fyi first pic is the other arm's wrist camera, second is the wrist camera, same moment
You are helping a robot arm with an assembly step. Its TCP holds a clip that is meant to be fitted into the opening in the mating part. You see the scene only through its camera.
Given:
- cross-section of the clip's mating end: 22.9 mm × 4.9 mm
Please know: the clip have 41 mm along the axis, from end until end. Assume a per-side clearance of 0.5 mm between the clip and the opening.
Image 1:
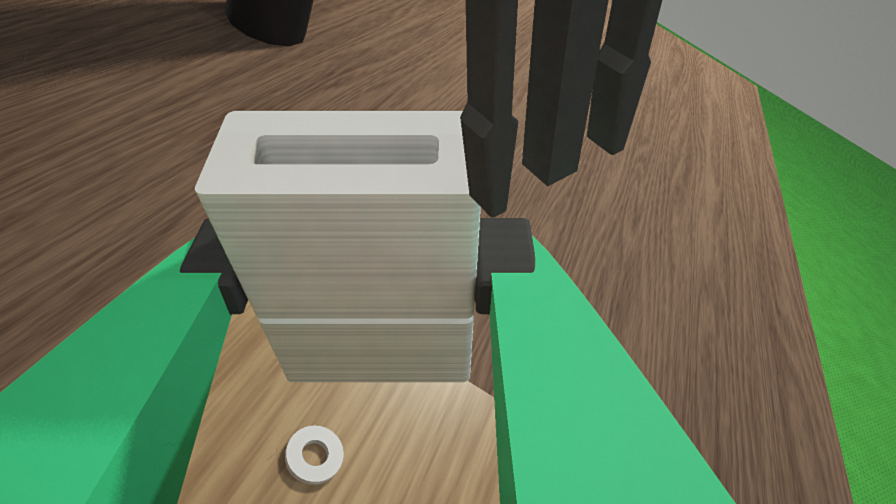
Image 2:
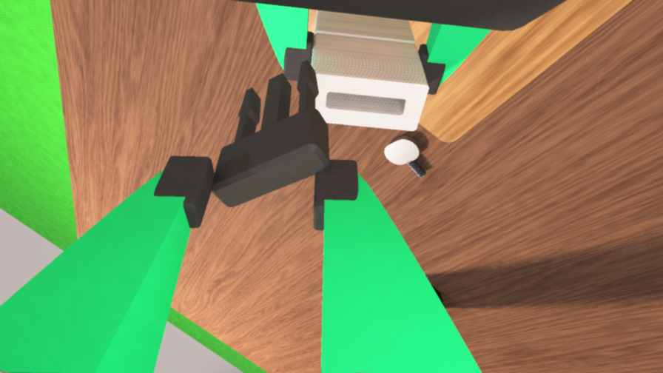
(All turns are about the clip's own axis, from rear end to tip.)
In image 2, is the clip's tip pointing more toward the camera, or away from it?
away

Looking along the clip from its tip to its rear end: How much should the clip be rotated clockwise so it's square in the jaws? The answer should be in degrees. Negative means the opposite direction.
-29

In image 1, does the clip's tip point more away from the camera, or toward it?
away
